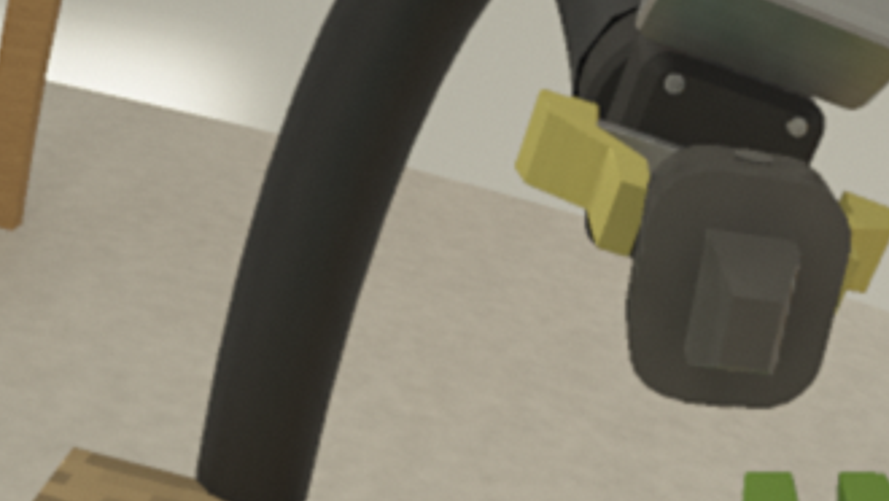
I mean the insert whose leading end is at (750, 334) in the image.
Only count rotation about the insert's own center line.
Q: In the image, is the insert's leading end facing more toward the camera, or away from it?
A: toward
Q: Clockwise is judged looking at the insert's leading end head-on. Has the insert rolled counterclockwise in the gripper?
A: yes
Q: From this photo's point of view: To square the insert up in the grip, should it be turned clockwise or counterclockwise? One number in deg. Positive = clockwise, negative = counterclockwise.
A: 11
